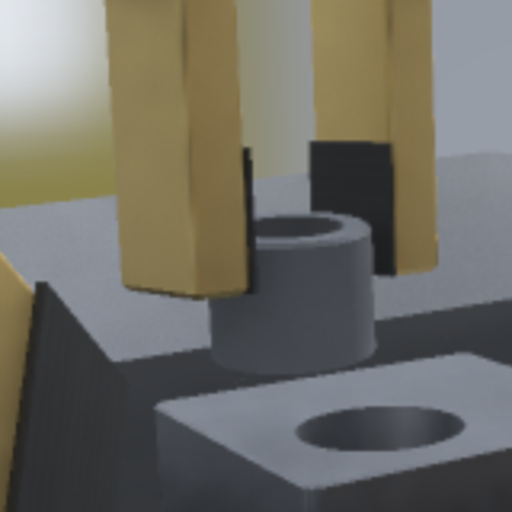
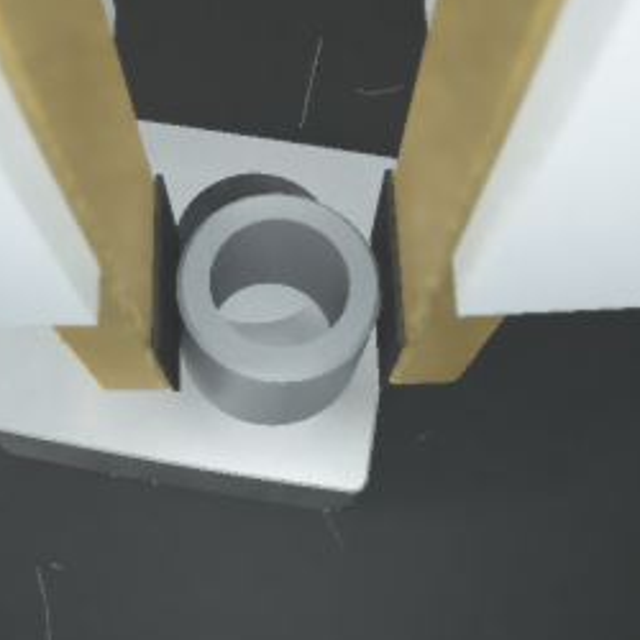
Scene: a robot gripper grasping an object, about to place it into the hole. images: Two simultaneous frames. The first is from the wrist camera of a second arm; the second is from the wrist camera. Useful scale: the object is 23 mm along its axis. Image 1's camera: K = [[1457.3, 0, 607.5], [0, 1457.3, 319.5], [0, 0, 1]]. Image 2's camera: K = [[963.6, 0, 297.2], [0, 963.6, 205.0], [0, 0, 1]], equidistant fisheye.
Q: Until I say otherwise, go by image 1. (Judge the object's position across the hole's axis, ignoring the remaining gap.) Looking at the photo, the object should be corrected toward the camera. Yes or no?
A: Yes

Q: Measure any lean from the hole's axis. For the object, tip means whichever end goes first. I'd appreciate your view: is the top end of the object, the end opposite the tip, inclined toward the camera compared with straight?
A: Yes
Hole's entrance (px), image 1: [380, 427]
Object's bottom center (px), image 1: [294, 350]
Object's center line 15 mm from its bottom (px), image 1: [290, 271]
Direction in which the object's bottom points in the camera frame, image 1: [-0.01, 0.96, 0.26]
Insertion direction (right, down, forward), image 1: [0.00, 0.98, 0.20]
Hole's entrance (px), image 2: [255, 245]
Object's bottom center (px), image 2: [270, 339]
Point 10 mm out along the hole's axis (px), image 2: [255, 222]
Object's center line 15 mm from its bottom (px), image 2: [276, 304]
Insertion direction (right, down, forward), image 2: [-0.04, 0.43, 0.90]
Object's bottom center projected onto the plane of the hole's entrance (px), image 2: [269, 358]
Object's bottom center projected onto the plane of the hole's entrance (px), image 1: [297, 409]
